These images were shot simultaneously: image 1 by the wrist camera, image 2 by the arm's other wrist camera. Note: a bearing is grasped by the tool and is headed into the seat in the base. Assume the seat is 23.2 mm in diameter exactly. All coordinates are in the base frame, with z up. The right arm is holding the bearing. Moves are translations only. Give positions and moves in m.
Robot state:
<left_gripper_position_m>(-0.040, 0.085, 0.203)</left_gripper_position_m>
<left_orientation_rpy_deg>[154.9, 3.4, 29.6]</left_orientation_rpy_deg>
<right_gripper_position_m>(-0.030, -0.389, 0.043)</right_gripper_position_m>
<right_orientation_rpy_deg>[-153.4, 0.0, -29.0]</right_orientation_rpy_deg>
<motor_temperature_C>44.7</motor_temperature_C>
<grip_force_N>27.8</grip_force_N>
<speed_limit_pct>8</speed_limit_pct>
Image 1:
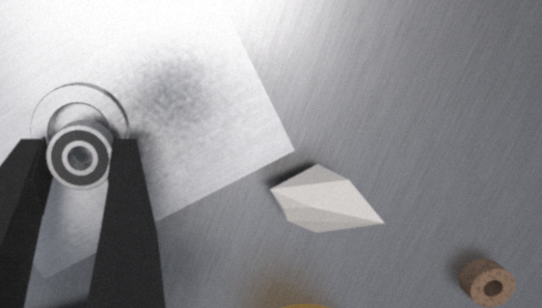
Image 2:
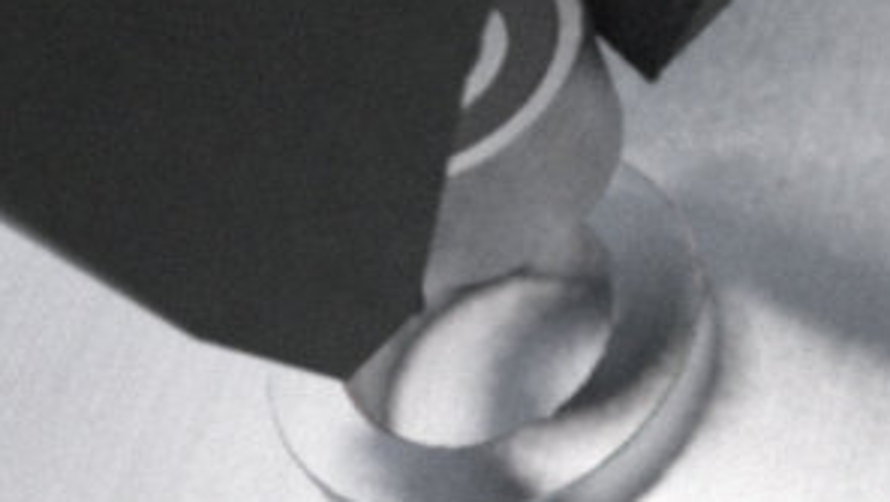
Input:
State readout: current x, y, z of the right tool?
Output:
(-0.030, -0.389, 0.043)
